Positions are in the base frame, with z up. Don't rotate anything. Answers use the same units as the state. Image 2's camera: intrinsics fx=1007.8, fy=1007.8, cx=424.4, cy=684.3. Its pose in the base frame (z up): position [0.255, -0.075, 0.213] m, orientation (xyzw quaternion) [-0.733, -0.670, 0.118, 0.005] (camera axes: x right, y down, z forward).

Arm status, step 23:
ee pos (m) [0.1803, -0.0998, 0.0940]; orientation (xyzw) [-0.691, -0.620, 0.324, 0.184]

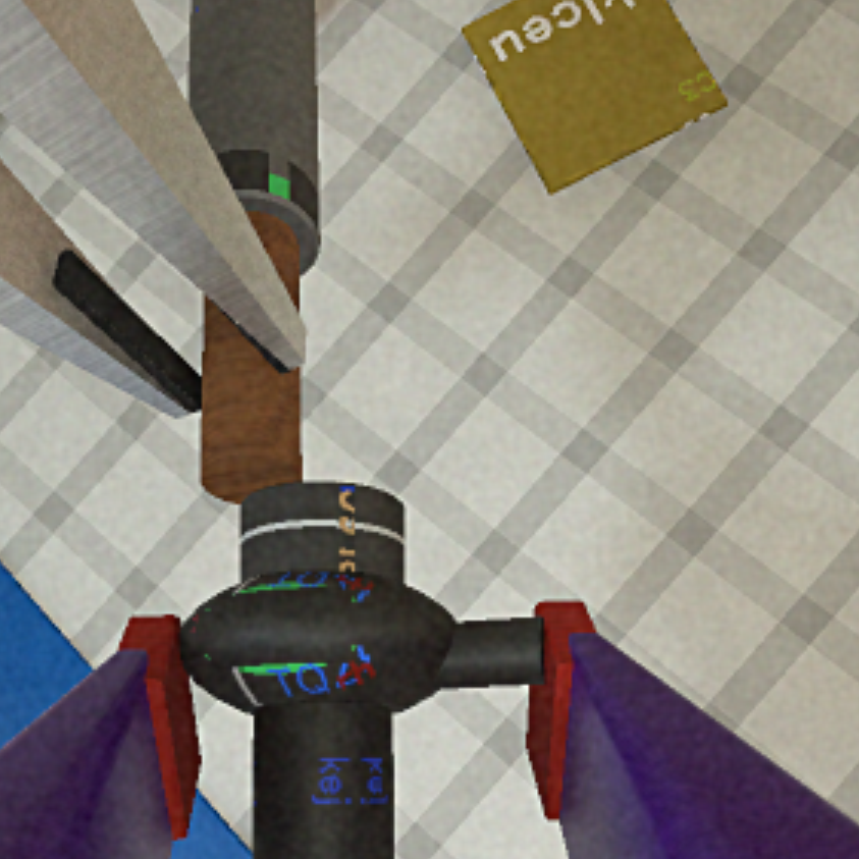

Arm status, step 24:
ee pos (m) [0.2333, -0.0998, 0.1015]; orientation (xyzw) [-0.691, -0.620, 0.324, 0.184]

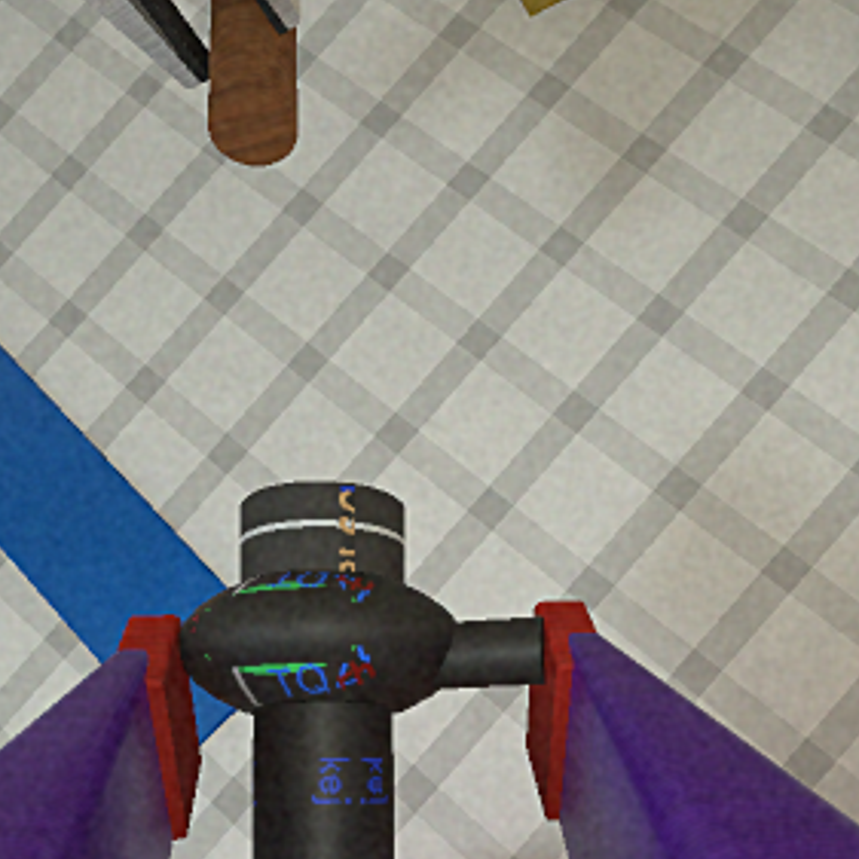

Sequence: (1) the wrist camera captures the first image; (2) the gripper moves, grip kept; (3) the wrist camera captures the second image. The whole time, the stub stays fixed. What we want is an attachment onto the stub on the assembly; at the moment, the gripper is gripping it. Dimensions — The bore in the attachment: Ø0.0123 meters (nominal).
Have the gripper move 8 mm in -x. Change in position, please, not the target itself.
[-0.0080, 0.0000, 0.0000]
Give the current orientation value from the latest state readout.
[-0.691, -0.620, 0.324, 0.184]
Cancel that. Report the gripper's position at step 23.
[0.1803, -0.0998, 0.0940]
